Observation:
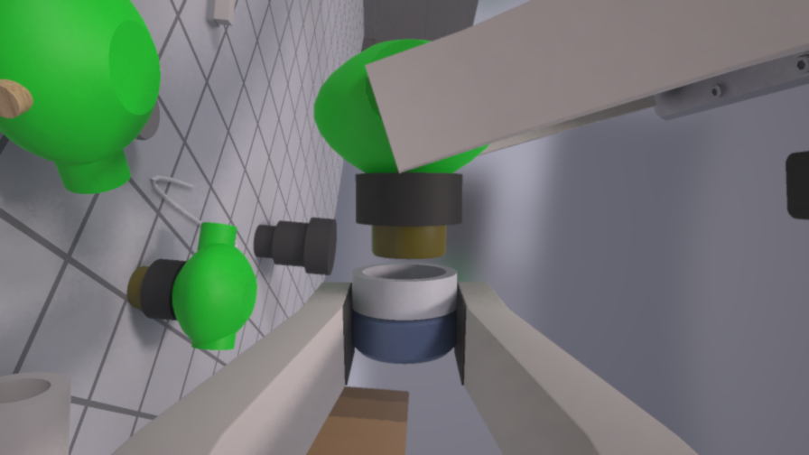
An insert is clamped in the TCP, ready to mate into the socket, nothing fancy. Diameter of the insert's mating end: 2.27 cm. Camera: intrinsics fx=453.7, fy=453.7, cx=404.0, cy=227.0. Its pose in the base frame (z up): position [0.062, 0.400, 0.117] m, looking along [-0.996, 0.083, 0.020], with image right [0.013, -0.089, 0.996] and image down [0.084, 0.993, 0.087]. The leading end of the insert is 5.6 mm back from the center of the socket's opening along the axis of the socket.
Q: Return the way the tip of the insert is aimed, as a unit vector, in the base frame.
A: [0.00, 1.00, 0.09]
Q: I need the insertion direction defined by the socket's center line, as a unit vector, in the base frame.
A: [0.00, 1.00, 0.09]
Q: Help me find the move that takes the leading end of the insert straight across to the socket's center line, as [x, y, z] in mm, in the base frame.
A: [-1.5, 0.1, -1.3]
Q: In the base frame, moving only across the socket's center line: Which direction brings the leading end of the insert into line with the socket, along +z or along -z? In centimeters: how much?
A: 0.13 cm -z
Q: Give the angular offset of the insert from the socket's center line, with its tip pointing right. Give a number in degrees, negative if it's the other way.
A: 0
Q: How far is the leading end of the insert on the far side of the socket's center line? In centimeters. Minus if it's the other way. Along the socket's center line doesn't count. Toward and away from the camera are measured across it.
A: -0.15
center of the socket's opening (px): [404, 271]
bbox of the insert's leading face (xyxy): [373, 249, 444, 259]
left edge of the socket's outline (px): [362, 271]
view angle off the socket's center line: 80 degrees
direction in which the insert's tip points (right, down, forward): [0.00, 1.00, 0.08]
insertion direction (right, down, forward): [0.00, 1.00, 0.08]
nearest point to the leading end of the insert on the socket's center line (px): [404, 253]
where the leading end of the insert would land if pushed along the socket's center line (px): [408, 272]
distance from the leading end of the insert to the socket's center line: 0.20 cm
